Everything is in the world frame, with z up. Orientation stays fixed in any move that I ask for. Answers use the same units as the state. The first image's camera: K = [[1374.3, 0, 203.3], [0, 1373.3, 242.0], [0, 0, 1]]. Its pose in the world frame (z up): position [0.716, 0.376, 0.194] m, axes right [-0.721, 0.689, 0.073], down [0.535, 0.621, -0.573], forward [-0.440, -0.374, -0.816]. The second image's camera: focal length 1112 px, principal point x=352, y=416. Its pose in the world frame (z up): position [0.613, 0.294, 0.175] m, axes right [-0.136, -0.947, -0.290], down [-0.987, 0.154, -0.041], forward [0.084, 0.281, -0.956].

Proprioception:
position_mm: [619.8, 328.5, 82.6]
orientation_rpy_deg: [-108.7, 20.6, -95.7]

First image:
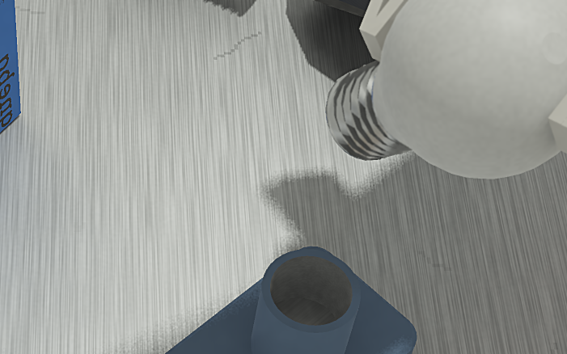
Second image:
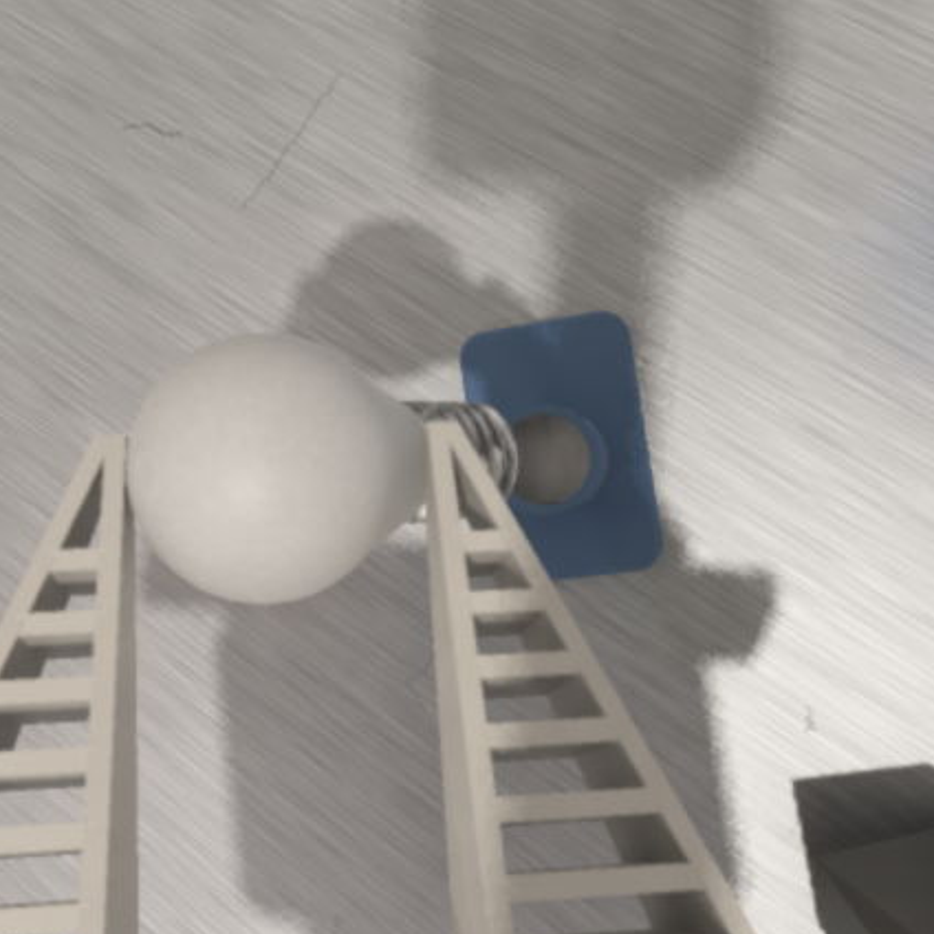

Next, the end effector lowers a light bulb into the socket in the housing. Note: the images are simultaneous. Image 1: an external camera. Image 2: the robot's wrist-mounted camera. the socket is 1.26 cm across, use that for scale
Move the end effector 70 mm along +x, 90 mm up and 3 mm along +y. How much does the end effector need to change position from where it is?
[70.0, 3.0, 90.0]

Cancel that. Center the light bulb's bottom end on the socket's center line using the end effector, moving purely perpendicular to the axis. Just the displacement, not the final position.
[0.0, -1.3, 0.0]
